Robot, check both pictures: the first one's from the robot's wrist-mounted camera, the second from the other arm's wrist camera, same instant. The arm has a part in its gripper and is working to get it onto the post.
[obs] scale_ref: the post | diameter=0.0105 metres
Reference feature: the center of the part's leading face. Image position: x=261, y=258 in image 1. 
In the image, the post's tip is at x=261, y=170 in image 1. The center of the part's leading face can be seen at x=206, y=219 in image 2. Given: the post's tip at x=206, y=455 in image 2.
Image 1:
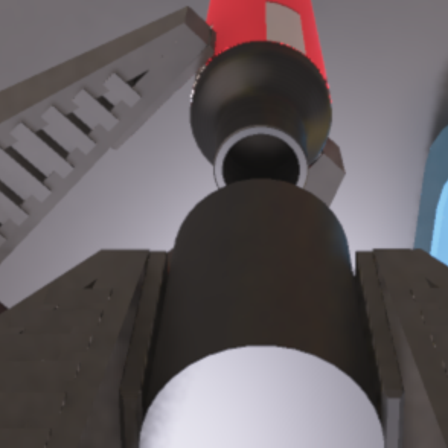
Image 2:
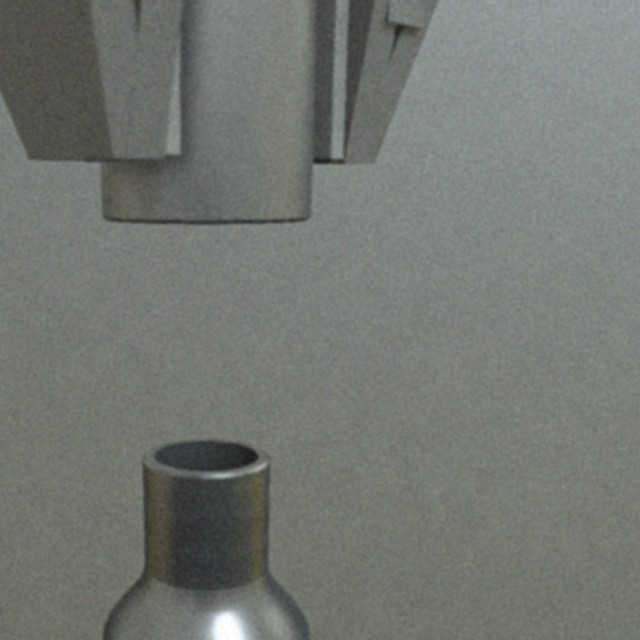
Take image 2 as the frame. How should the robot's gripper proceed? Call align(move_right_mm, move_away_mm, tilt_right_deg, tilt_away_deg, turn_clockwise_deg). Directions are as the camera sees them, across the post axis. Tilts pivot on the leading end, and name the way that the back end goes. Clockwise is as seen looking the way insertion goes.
align(0.0, 0.0, 0, 0, 0)
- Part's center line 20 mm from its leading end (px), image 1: x=261, y=406
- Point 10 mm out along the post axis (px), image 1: x=261, y=213
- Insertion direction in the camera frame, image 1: [0.00, -0.26, 0.97]
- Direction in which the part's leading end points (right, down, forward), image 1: [0.00, -0.26, 0.97]
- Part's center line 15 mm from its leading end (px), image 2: x=206, y=6
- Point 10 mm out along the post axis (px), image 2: x=206, y=333
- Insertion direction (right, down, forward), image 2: [0.00, 0.97, 0.25]
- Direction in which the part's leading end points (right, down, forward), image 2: [0.00, 0.97, 0.25]
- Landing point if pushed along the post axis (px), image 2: x=206, y=455
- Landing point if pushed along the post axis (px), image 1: x=261, y=170
